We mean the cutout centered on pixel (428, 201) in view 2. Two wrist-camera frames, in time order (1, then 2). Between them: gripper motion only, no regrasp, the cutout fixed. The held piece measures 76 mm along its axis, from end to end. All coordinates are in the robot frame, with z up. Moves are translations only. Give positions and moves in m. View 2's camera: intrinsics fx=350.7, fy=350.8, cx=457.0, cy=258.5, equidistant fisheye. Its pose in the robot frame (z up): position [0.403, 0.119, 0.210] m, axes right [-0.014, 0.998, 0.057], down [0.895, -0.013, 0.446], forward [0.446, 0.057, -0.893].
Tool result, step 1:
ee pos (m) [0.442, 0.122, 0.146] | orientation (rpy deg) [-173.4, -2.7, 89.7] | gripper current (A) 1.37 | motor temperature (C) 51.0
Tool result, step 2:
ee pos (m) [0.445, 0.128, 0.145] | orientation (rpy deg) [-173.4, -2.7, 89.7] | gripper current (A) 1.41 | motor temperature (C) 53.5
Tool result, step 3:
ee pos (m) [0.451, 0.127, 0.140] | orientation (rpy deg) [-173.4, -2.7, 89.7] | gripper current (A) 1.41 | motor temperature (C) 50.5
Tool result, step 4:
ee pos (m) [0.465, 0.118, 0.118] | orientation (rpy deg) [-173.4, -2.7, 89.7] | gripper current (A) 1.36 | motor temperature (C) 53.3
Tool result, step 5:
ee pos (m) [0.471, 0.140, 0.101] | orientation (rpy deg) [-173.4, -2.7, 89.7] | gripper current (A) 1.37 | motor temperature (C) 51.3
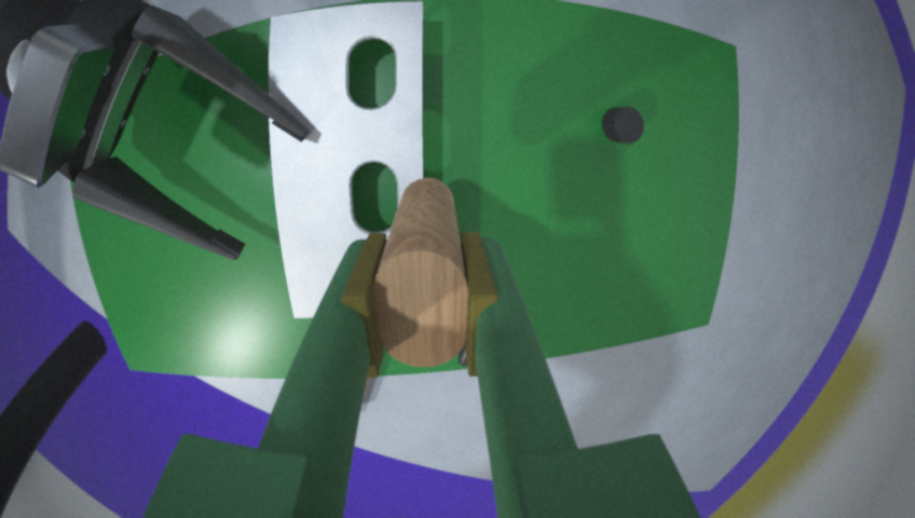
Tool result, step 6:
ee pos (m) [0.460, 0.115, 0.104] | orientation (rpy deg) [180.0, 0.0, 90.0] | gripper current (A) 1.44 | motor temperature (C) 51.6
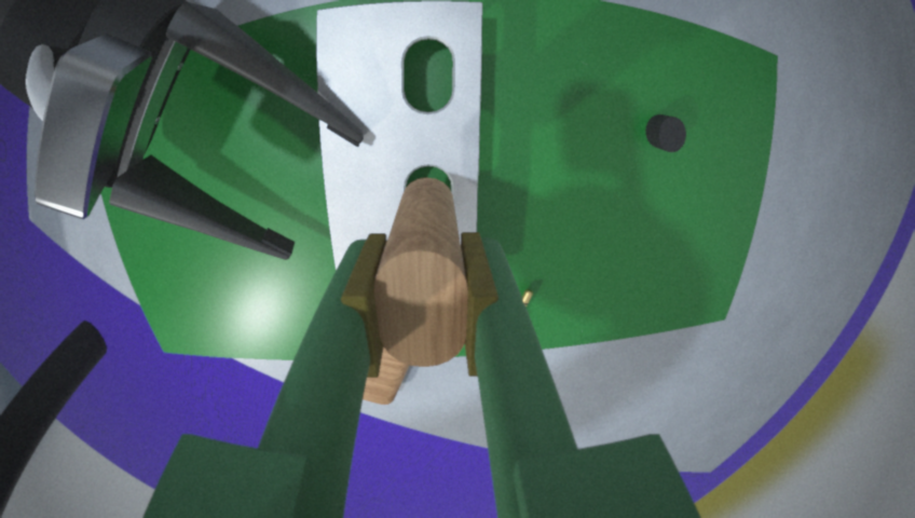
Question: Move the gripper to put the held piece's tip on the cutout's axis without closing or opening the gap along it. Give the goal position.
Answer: [0.460, 0.115, 0.104]
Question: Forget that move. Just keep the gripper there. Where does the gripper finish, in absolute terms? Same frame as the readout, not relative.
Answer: [0.460, 0.115, 0.104]
